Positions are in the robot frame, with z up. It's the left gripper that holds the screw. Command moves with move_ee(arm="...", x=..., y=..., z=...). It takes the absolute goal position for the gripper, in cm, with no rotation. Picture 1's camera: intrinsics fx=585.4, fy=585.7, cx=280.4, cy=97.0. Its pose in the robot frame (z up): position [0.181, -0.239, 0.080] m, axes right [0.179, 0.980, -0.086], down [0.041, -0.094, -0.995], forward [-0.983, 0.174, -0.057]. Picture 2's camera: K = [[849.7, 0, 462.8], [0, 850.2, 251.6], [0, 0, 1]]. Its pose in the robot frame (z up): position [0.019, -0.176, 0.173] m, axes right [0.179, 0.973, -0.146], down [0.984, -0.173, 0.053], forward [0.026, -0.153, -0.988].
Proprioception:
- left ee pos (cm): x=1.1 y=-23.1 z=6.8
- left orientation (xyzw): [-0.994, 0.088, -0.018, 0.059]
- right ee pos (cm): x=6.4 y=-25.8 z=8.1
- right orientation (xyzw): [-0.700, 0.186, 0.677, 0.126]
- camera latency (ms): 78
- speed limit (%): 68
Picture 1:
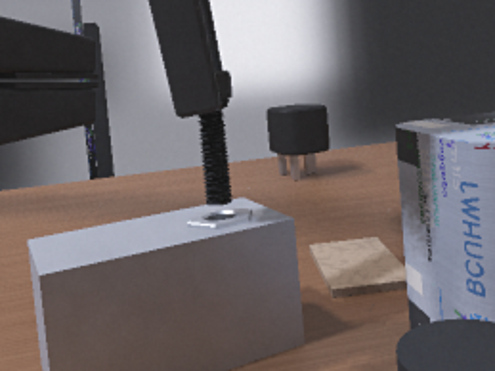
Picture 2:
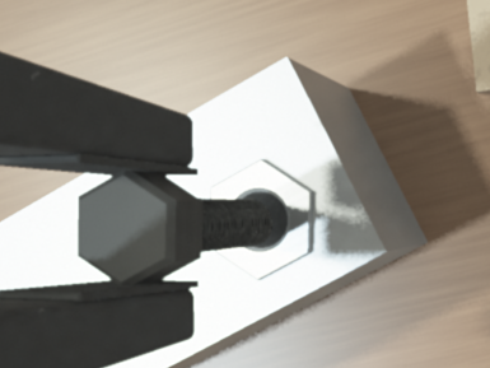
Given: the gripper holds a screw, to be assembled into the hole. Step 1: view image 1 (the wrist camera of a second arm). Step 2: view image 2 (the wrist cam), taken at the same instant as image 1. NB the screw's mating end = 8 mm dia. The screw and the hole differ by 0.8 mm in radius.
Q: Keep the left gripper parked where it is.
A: move_ee(arm="left", x=1.1, y=-23.1, z=6.8)
